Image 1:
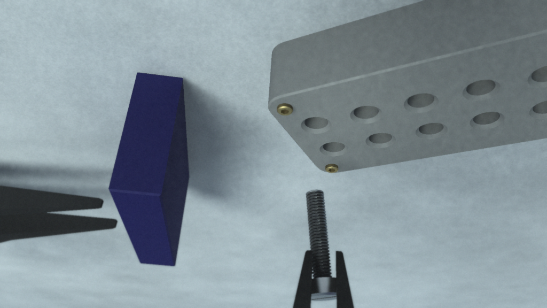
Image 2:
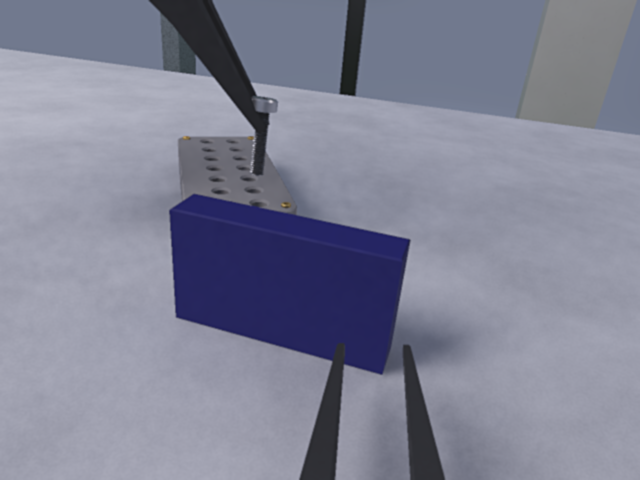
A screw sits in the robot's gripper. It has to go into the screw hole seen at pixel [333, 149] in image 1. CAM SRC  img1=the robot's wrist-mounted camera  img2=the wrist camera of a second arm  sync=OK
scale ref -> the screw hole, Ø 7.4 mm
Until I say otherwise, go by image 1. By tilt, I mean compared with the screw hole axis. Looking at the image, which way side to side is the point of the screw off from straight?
Left
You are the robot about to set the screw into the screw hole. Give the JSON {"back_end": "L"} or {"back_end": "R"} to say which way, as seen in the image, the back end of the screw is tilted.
{"back_end": "R"}
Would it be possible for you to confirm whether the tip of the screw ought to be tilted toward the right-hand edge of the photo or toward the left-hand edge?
It ought to be tilted toward the right-hand edge.
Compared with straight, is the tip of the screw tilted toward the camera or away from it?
The tip is tilted 3.5° toward the camera.
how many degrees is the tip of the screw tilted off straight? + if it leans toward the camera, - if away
+3.5°
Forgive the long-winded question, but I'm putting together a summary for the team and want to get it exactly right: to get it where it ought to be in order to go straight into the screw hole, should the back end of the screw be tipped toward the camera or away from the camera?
Toward
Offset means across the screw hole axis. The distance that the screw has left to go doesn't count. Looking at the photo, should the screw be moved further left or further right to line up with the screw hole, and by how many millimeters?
Further right, 6 mm
